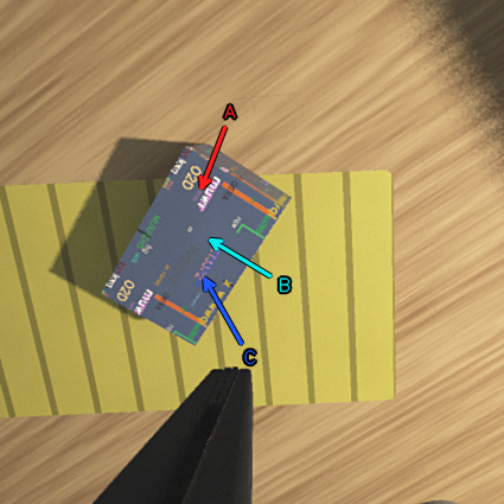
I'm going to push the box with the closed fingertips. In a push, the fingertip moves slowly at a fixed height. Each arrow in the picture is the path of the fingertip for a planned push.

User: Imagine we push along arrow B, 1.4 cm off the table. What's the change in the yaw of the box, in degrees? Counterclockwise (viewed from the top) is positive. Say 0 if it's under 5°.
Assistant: 0
